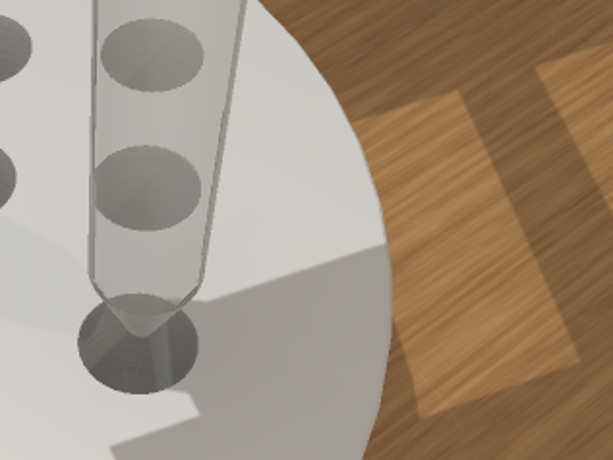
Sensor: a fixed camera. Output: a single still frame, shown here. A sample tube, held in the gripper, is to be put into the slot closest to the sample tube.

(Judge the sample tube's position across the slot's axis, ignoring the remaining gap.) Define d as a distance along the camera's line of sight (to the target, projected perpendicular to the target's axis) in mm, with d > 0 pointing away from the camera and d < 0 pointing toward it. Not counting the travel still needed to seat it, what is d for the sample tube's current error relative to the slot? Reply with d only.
0.7
